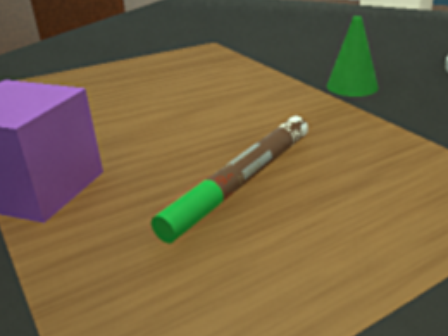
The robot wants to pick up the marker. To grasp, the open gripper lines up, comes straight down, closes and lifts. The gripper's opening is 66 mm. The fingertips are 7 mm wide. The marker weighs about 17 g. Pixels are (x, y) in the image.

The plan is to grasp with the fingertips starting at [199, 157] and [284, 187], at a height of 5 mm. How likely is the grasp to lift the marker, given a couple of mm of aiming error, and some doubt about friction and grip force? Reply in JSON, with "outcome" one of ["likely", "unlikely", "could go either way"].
{"outcome": "likely"}
